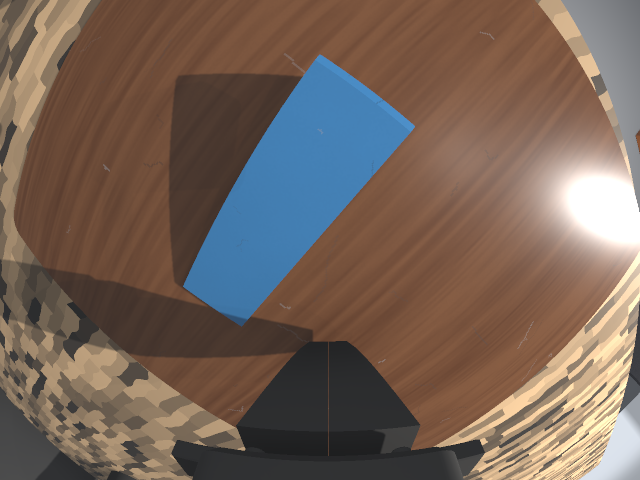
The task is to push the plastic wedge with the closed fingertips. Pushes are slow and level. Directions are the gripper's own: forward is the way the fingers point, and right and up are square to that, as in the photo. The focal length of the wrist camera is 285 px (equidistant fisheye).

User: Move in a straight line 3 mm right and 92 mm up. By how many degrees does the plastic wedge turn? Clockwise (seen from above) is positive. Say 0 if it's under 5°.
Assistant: -15

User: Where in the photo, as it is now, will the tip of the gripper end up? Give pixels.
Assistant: (335, 112)

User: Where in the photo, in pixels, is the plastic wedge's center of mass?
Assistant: (292, 188)
